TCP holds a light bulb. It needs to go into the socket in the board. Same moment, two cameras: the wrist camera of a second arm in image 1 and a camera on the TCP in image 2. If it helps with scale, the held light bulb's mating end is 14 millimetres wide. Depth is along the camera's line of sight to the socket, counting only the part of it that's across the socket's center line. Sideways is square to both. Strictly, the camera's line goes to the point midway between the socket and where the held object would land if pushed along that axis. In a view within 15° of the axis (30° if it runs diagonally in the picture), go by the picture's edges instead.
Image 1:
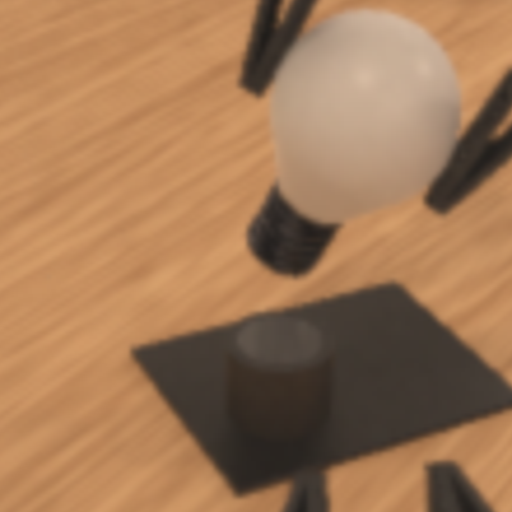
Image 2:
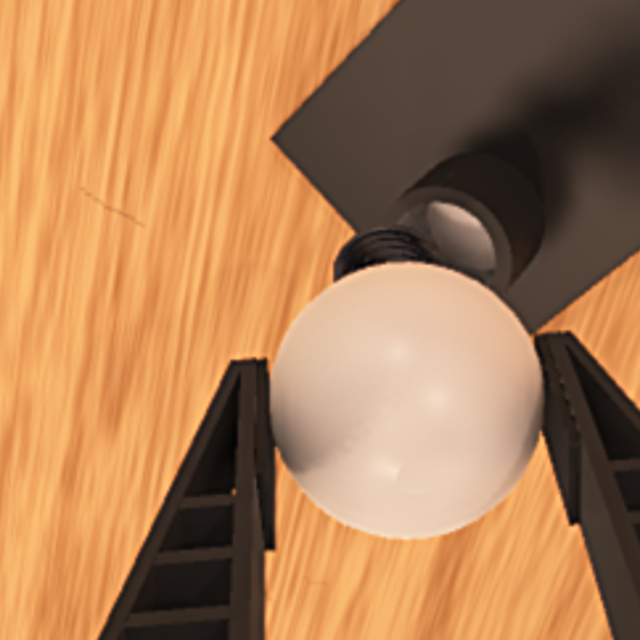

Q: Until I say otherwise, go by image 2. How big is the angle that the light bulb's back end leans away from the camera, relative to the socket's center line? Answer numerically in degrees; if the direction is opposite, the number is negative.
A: -16

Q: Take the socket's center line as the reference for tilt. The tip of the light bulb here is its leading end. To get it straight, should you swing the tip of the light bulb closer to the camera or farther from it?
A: closer

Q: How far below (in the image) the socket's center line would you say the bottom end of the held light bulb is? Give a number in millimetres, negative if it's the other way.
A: -4

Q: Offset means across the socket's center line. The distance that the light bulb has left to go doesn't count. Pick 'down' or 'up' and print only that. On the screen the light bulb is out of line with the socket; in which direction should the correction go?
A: down

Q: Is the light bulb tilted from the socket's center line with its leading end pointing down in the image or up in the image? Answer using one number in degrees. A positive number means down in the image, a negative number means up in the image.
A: -22

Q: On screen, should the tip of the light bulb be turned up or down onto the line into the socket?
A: down
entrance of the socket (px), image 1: (280, 339)
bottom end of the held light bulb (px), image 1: (279, 250)
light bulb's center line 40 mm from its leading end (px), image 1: (391, 70)
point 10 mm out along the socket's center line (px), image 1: (281, 291)
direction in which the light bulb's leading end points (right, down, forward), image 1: [-0.45, 0.56, 0.70]
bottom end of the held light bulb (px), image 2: (386, 270)
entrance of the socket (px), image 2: (442, 255)
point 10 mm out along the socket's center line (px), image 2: (415, 283)
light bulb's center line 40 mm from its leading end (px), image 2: (412, 442)
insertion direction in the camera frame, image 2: [0.41, -0.41, 0.81]
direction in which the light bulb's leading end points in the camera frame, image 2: [-0.04, -0.49, 0.87]
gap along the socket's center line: 16 mm
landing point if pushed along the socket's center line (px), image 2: (431, 227)
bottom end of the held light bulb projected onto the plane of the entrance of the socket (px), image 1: (278, 326)

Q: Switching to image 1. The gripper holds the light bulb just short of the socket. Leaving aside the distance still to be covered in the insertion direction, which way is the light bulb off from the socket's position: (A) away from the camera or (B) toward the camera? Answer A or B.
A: A

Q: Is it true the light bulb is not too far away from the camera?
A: No
